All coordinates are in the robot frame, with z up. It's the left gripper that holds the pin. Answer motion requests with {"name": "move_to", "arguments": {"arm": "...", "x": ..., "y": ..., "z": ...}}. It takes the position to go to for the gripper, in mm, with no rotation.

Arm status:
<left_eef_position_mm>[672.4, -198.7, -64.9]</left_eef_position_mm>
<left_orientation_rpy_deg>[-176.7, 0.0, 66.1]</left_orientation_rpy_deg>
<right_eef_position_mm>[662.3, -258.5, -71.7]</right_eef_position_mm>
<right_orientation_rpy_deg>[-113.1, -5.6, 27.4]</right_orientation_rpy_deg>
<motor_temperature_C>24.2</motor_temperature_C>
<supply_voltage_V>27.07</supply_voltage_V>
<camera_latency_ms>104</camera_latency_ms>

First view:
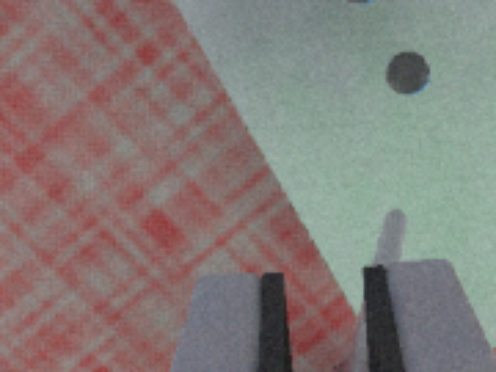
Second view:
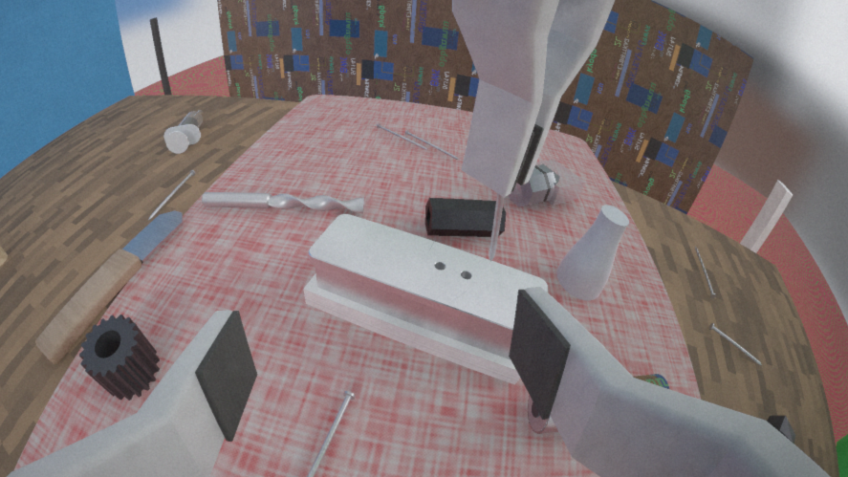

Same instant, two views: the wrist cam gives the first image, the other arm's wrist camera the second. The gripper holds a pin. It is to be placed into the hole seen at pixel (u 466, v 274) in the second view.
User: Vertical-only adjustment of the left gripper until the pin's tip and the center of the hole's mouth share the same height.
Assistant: {"name": "move_to", "arguments": {"arm": "left", "x": 672.4, "y": -198.7, "z": -82.0}}
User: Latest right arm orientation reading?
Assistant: [-113.1, -5.6, 27.4]
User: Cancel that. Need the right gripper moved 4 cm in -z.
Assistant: {"name": "move_to", "arguments": {"arm": "right", "x": 662.3, "y": -258.5, "z": -111.7}}
